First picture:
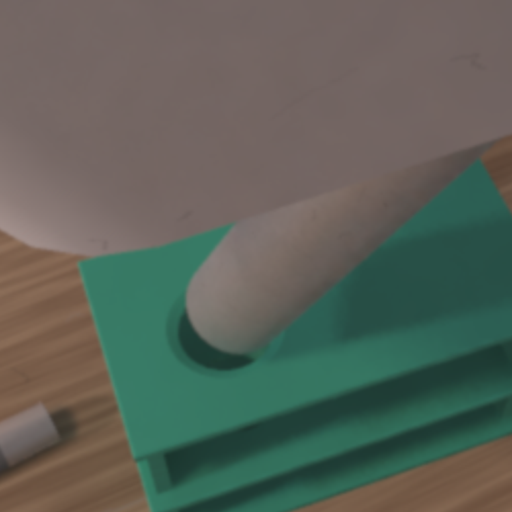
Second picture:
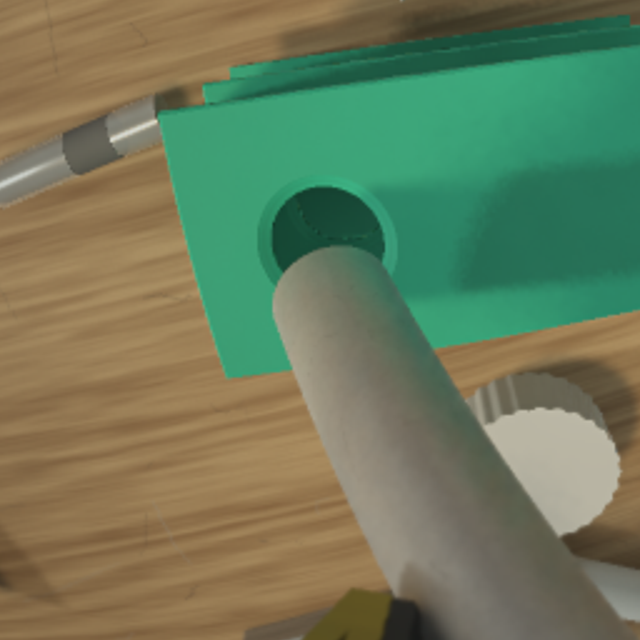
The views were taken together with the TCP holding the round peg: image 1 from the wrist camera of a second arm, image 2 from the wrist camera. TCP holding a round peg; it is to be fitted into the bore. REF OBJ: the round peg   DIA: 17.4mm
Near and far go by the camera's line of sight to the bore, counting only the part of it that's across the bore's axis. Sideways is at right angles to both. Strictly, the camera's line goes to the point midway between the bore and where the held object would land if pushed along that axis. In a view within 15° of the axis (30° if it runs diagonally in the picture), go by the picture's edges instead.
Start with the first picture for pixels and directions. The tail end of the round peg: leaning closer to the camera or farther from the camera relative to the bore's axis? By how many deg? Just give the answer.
Closer, 14°
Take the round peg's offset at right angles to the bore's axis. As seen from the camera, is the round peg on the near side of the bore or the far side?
near
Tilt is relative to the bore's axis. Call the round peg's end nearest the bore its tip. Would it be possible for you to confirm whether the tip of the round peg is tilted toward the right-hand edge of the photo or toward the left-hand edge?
It is tilted toward the left-hand edge.
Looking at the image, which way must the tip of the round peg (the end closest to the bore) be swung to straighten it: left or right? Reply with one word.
right
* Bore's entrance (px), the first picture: [225, 325]
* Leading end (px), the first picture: [235, 305]
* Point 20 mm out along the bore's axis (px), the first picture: [218, 262]
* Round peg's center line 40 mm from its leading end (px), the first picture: [328, 207]
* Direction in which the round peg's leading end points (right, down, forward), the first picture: [-0.41, 0.38, 0.83]
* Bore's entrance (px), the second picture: [326, 245]
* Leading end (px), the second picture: [333, 300]
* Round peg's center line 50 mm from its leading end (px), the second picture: [495, 597]
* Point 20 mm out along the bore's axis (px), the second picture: [311, 300]
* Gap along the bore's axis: 11.8 mm
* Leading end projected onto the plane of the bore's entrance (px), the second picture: [340, 268]
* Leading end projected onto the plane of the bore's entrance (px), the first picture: [239, 339]
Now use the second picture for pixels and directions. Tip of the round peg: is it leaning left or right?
Left.
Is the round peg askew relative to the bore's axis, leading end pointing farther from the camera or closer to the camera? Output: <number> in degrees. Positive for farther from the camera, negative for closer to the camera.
-8
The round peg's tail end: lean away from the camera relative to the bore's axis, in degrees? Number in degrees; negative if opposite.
8
